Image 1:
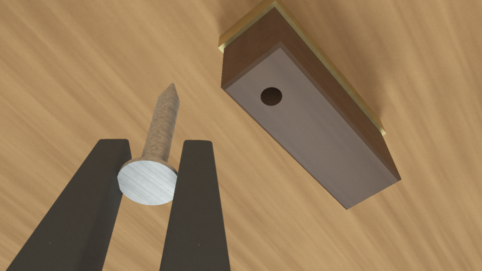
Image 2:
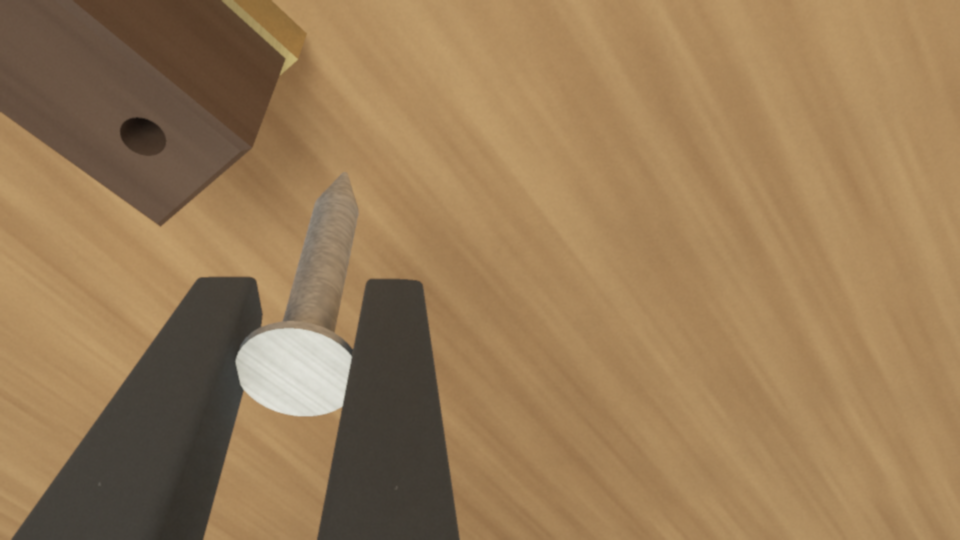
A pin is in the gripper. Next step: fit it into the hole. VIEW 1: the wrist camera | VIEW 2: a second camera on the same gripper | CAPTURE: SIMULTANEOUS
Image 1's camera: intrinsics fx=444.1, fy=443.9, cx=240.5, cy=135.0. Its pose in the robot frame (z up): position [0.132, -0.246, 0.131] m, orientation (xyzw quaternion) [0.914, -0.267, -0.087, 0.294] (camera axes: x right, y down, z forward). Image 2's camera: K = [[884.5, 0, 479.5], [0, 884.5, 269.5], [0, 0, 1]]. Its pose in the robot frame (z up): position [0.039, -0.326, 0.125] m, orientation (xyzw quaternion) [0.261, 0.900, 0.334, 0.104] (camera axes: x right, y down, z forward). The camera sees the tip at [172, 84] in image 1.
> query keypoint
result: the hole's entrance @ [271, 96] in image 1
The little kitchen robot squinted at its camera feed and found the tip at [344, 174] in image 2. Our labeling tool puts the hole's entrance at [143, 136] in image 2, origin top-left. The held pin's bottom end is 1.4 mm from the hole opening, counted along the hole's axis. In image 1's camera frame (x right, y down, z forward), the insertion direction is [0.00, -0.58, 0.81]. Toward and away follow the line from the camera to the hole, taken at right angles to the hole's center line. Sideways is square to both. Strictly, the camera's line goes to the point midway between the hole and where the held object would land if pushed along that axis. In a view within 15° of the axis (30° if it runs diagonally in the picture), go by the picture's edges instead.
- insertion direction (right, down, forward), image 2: [0.01, -0.66, 0.76]
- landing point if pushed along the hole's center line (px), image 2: [346, 168]
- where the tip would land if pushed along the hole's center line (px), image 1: [173, 81]
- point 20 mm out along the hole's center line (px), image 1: [276, 143]
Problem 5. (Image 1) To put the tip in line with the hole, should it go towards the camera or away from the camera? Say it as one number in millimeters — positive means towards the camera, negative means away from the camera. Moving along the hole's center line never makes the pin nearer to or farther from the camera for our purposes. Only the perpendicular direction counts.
-2.3
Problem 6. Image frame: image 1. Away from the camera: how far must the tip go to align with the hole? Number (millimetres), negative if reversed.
+2.3
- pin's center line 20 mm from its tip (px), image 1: [160, 134]
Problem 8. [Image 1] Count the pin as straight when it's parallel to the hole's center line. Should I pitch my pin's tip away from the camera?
Yes.
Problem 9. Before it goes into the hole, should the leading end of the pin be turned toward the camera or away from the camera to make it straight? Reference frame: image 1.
away
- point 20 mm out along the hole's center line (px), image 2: [86, 239]
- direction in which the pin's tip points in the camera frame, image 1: [0.01, -0.62, 0.78]
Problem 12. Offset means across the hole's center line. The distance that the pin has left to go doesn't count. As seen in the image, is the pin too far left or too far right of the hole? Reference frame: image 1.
Too far left
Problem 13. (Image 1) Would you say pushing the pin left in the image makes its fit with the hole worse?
Yes
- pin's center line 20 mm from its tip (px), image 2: [321, 274]
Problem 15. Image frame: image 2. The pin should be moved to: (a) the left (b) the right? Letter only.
a
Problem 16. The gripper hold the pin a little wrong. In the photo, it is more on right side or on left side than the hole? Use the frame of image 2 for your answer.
Right side
